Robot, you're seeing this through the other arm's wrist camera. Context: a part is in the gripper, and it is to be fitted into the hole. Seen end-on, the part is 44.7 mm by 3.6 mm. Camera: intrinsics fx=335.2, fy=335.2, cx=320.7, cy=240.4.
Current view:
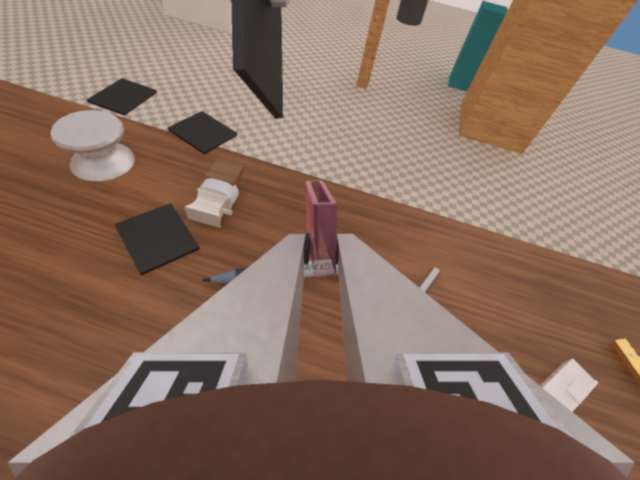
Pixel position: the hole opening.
(318, 190)
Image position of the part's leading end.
(262, 98)
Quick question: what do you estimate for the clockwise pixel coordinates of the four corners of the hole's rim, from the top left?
(310, 181), (319, 181), (330, 202), (318, 202)
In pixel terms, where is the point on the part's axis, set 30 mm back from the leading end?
(261, 12)
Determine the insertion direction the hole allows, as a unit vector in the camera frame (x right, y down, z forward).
[0.00, 0.94, 0.33]
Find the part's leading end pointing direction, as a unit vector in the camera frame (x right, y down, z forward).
[0.01, 1.00, 0.04]
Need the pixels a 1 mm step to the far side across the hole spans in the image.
0.5
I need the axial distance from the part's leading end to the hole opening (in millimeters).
33.4 mm
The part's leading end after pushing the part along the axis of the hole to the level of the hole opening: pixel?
(267, 191)
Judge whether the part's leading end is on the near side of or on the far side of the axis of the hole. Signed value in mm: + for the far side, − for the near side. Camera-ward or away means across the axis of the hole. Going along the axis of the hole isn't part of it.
-1.4
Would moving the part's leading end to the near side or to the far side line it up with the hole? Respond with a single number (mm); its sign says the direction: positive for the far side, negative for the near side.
1.4
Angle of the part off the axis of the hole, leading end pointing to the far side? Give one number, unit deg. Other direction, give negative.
-17
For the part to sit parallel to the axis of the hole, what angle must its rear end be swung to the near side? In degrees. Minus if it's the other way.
17
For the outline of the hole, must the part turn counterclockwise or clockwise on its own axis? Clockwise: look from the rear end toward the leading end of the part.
counterclockwise
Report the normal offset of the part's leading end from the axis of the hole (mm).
20.0 mm
